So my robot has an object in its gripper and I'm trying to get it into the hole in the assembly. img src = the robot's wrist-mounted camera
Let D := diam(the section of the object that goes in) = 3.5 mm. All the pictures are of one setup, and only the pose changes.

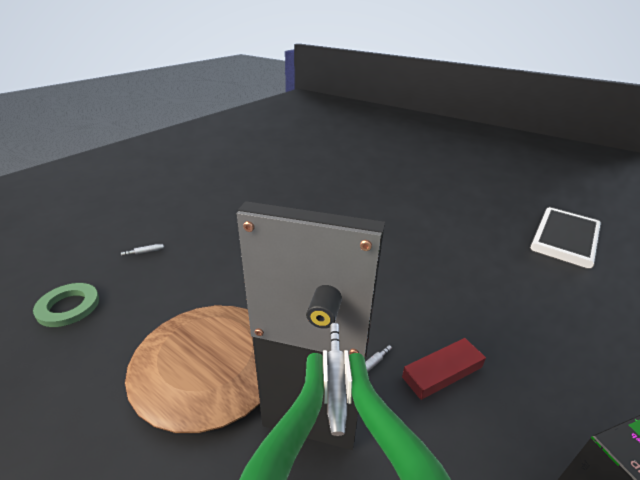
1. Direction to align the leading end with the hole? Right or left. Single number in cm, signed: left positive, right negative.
0.66

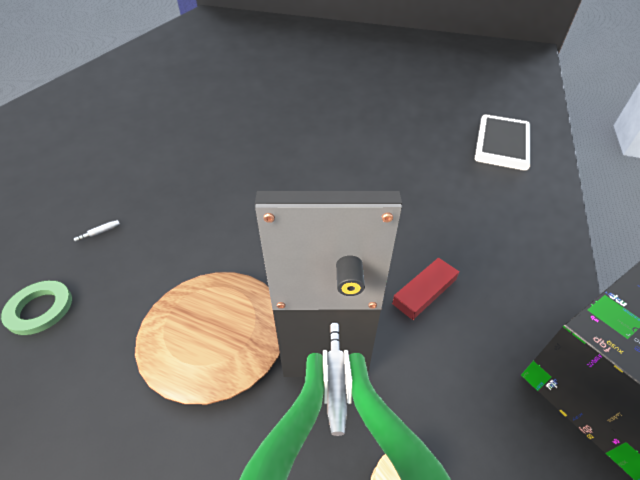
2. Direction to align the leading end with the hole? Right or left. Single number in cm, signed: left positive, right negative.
-0.82

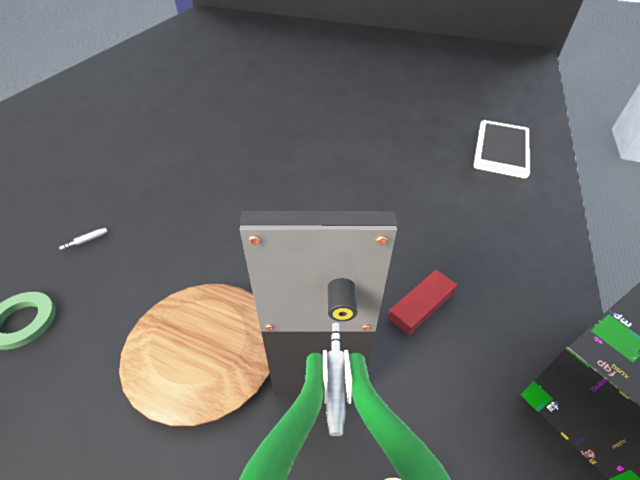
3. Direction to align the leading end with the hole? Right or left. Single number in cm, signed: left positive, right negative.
-0.32

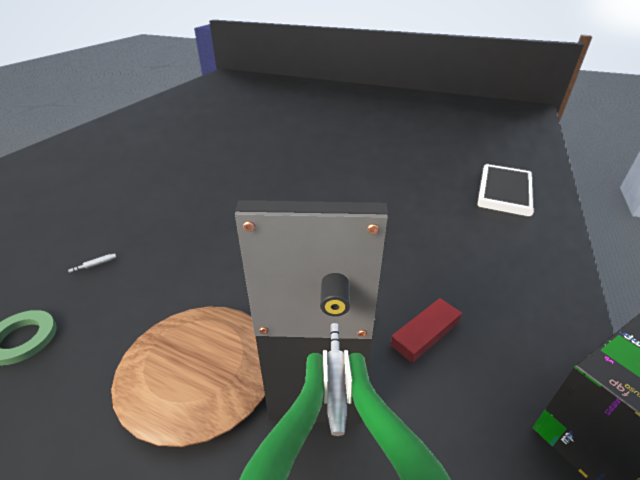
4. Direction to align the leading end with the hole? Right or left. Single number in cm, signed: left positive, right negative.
-0.02

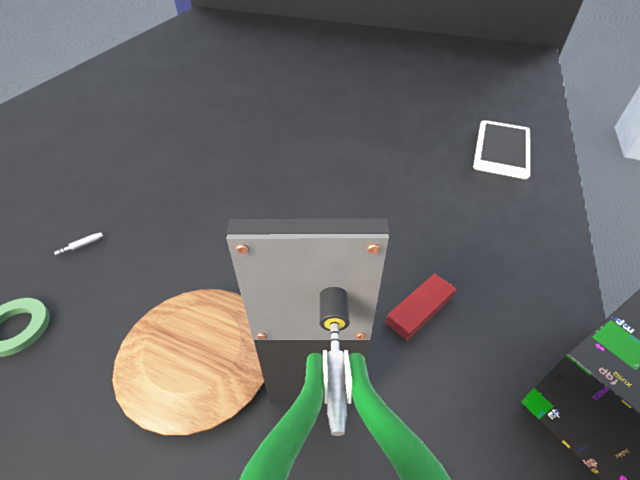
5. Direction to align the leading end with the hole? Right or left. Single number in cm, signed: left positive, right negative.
0.00
